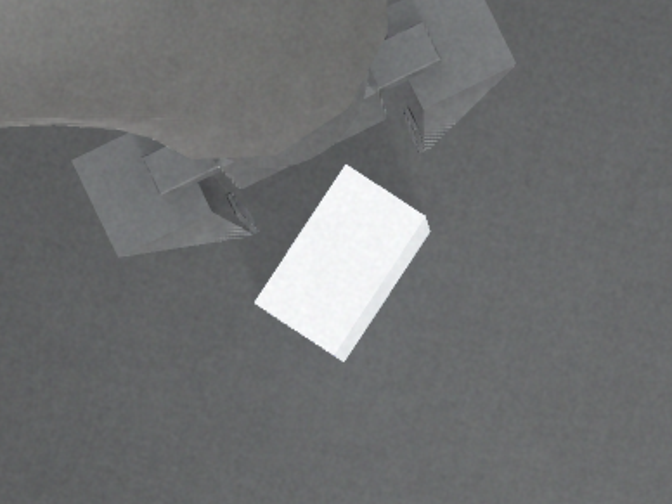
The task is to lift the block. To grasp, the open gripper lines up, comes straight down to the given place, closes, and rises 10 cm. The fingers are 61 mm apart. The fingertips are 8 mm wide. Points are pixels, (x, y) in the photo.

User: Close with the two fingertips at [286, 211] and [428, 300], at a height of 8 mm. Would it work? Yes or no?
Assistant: Yes
